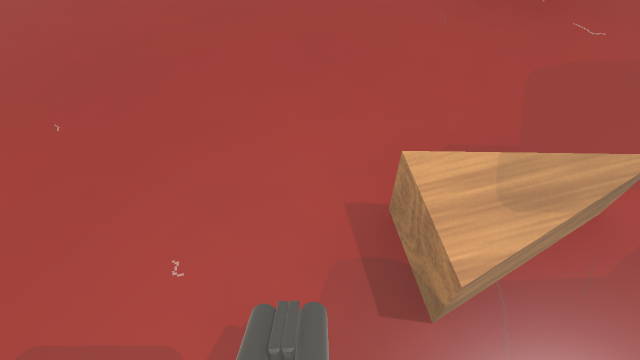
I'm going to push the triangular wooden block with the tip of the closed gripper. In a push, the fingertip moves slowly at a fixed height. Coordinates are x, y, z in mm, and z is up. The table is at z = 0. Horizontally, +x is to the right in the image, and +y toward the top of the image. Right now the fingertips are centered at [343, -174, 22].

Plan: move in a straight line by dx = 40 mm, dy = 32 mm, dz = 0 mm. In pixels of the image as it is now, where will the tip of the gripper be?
[436, 214]

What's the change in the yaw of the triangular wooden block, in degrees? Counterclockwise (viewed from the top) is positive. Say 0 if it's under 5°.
-12
